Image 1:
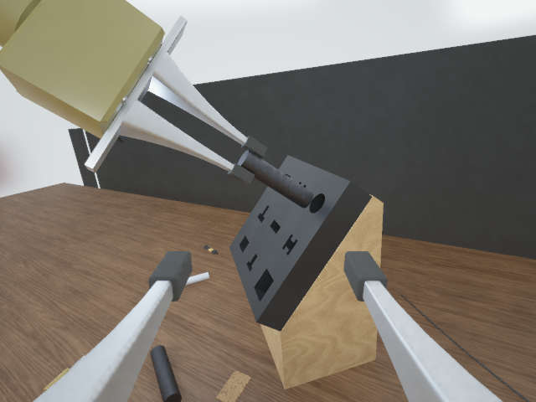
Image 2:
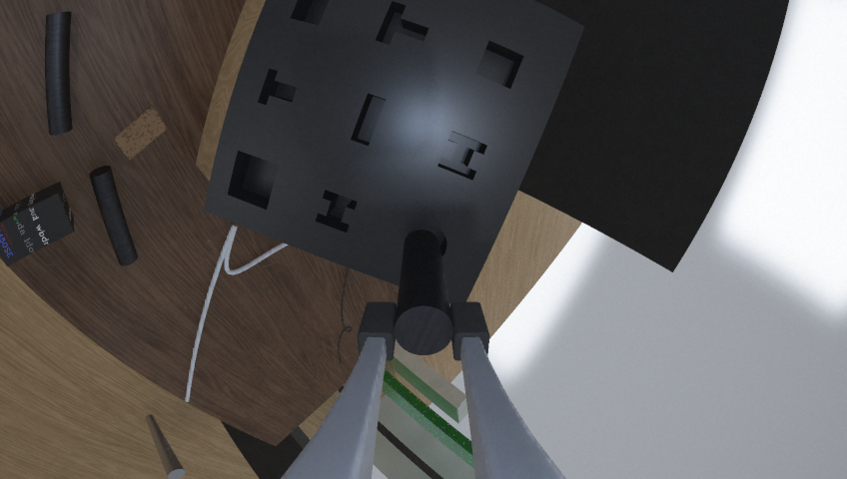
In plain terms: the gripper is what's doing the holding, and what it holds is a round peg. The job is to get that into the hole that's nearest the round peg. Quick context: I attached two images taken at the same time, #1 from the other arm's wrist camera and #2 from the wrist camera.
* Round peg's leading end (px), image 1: (307, 200)
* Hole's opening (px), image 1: (317, 203)
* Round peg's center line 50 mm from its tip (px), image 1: (265, 173)
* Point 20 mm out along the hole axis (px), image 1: (301, 193)
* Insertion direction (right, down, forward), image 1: [0.80, 0.47, 0.38]
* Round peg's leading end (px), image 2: (421, 246)
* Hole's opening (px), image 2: (425, 244)
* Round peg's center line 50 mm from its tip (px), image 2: (422, 294)
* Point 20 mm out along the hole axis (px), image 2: (425, 258)
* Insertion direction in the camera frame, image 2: [0.00, -0.31, 0.95]
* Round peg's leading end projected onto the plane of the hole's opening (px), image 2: (421, 240)
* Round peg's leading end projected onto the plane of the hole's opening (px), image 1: (314, 205)
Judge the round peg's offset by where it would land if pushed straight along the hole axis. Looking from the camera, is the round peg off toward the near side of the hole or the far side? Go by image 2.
Near side
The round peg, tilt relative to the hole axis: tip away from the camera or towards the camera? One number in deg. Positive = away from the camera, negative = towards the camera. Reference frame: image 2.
0
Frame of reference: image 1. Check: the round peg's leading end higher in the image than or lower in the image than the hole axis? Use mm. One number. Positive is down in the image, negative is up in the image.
2.5
